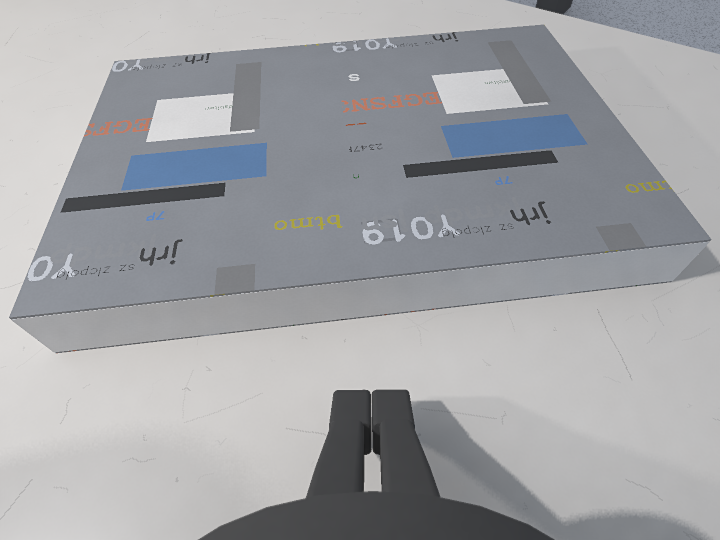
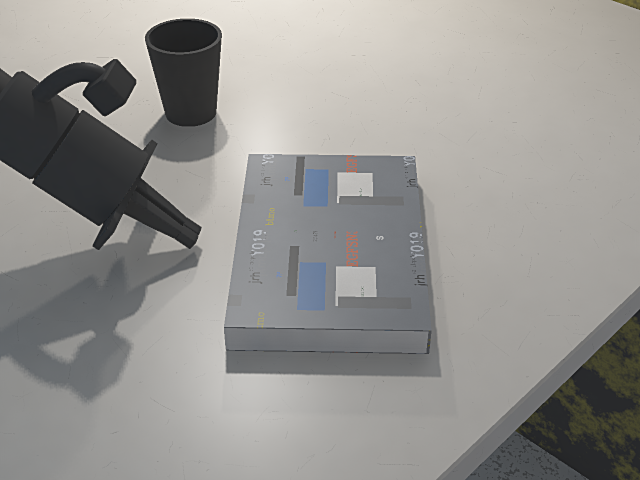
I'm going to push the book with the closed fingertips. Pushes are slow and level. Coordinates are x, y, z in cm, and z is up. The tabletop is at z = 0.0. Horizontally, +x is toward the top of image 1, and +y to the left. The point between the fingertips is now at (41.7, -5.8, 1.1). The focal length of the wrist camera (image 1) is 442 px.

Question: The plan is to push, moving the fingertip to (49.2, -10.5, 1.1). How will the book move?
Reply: It slides, and turns counterclockwise by about 20° (seen from above).

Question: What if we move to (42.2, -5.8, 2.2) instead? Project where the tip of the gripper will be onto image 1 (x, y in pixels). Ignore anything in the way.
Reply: (370, 370)
